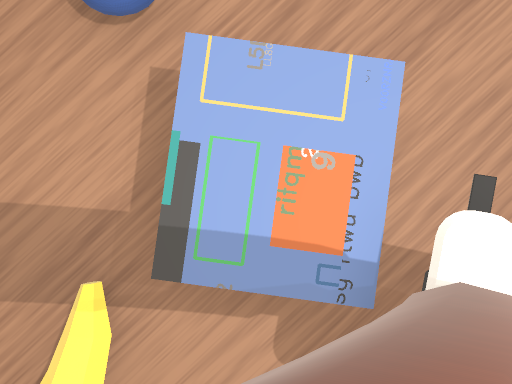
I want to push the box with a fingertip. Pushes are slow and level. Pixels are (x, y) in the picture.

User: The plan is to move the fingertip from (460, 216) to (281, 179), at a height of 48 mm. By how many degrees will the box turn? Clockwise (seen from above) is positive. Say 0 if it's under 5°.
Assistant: 0
